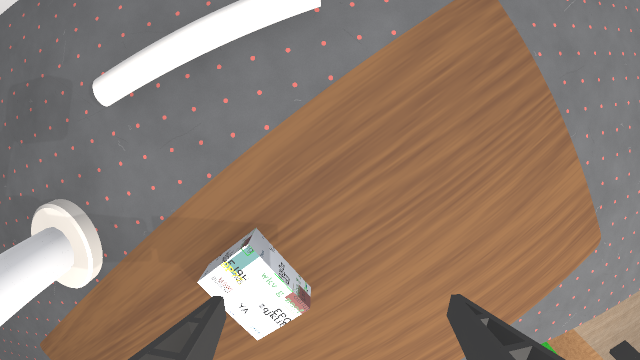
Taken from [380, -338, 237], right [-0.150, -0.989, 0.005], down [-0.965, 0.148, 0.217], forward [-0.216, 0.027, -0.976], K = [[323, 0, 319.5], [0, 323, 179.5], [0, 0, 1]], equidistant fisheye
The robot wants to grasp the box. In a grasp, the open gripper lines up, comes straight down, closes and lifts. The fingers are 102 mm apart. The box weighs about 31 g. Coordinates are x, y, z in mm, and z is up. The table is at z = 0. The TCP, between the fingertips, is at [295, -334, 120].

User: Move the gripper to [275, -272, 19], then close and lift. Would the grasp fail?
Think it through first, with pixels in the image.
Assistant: Open fingertips: [192, 259] and [320, 264]
Their height above the table: 19 mm
Way in: clear.
The fingers overlap it by 13 mm from their tips.
They meet a corner or a slope.
That's too steep for friction to hold.
Answer: Yes.
